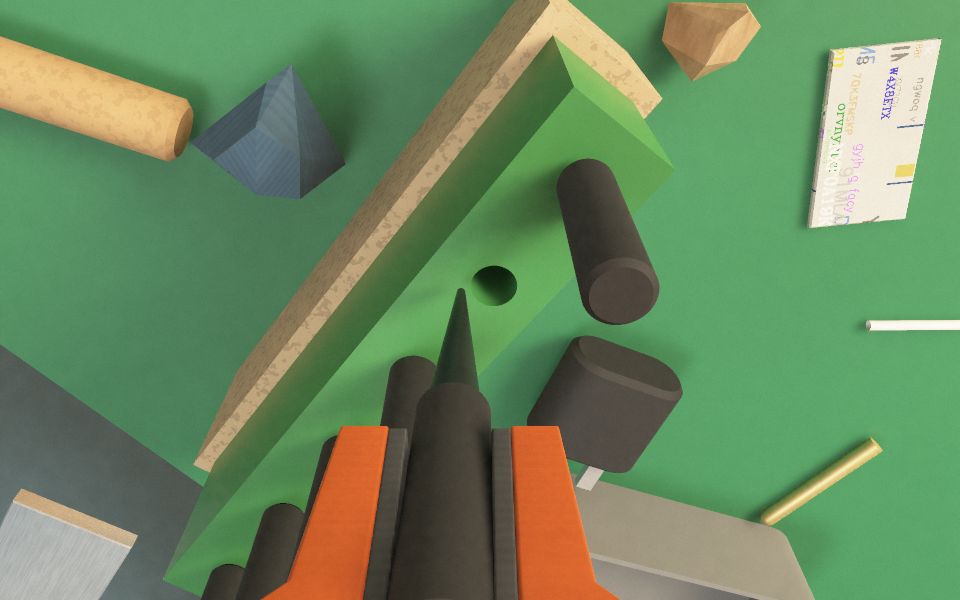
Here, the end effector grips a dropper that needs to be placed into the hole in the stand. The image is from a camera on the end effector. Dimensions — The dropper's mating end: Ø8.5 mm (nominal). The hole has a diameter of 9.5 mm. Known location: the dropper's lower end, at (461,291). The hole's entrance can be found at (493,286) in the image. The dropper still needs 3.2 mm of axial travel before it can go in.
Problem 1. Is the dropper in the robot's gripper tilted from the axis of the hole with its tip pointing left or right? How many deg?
0 degrees
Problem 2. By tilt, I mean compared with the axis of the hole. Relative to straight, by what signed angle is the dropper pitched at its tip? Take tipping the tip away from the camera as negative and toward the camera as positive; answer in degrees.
-5°
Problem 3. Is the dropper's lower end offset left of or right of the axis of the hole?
left
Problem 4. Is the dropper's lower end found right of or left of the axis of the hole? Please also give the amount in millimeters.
7 mm left
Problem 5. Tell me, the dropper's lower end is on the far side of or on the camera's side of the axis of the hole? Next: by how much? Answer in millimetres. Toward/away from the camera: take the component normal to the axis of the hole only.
0 mm
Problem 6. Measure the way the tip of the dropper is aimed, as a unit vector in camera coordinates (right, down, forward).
[0.00, -0.43, 0.90]
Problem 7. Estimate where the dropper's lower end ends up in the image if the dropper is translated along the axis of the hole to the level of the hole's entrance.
(461,284)
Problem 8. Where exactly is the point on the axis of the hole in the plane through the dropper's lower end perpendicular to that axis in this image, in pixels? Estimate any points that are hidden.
(494,294)
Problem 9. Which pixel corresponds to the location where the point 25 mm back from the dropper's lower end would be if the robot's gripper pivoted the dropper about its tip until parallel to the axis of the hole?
(457,365)
